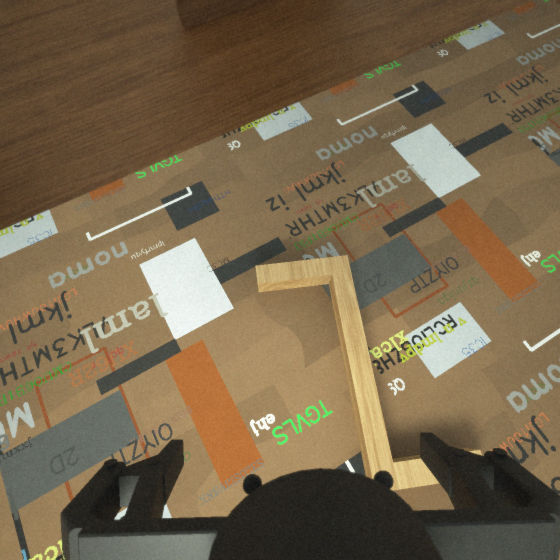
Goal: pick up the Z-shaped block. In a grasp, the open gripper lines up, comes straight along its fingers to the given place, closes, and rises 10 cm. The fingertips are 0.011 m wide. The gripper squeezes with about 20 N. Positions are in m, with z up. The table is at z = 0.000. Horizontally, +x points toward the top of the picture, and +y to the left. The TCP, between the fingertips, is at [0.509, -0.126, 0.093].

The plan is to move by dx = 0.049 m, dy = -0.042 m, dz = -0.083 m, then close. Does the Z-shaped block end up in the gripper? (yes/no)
yes

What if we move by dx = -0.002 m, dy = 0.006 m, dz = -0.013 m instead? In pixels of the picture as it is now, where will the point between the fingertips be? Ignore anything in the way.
[286, 450]
